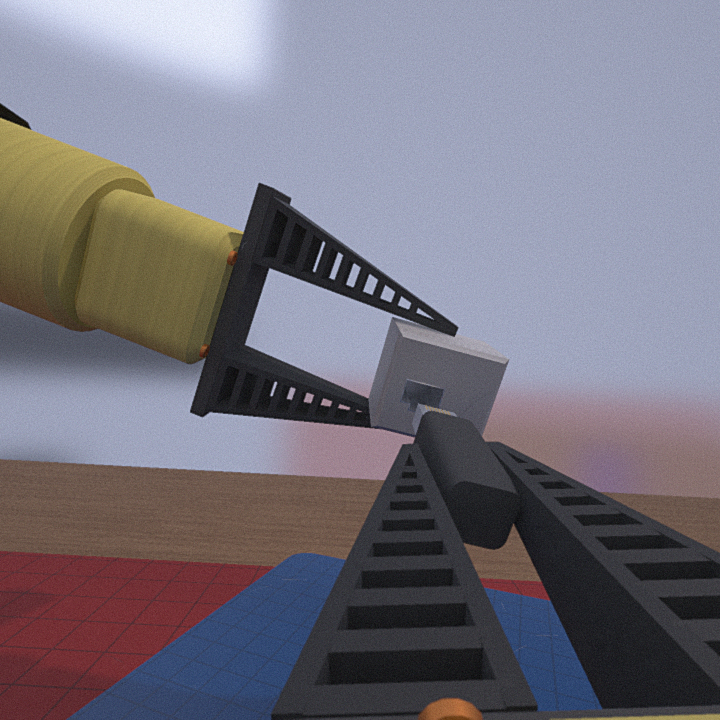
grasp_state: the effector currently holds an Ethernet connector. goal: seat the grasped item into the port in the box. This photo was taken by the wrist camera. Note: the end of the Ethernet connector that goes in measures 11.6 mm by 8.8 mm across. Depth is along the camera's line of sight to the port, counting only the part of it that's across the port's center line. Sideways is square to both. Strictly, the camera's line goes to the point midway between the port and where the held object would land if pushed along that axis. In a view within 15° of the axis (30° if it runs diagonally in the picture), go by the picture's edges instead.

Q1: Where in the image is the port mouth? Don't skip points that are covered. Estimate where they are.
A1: [422, 395]
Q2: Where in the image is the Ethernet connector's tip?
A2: [433, 417]
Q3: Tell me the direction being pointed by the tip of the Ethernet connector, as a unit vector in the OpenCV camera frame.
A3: [-0.02, -0.24, 0.97]
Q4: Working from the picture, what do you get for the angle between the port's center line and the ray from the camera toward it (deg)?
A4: 20°
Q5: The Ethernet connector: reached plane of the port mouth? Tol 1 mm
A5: no
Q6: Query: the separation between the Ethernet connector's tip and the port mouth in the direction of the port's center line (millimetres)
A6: 10.5 mm
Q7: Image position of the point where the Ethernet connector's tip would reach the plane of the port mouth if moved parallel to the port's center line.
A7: [427, 406]
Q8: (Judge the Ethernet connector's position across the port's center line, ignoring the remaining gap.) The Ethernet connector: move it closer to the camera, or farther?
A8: Closer
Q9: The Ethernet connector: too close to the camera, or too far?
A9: Too far
